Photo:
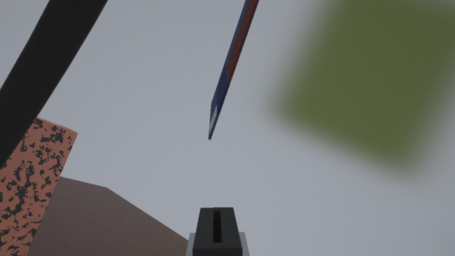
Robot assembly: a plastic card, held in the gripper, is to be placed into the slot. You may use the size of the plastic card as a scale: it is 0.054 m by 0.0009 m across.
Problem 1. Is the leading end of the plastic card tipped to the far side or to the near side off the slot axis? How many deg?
16 degrees to the far side
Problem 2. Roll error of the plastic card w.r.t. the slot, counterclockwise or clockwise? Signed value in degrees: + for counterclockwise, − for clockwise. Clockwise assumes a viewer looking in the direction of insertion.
2
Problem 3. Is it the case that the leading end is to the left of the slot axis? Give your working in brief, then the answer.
Leading end at (210, 119), slot at (217, 223)
Gap along the axis ≈ 42.0 mm
Pushed straight in, it lands at (212, 222)
Its miss has a component of 4.4 px left
Scale that way ≈ 2.4 px/mm
Offset = 4.4 / 2.4 = 1.8 mm
Answer: Yes
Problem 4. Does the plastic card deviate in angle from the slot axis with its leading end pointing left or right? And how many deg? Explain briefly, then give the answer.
Leading end at (210, 119)
30 mm back along its center line: (237, 41)
If it were straight, that would be at (209, 38)
The difference has a component of 27.2 px right
At about 2.69 px/mm, that's 27.2 / 2.69 = 10.1 mm
Its tail end leans asin(10.1 / 30) = 20° that way, so its leading end points left
Answer: 20 degrees left
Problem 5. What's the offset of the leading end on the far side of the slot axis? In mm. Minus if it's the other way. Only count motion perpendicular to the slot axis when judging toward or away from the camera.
2.2
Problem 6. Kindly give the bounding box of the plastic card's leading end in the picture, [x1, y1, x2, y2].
[208, 104, 212, 139]
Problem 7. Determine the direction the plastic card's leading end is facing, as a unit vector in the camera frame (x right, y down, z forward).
[-0.32, 0.83, 0.45]
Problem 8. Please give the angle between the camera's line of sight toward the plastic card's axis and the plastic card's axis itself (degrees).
76
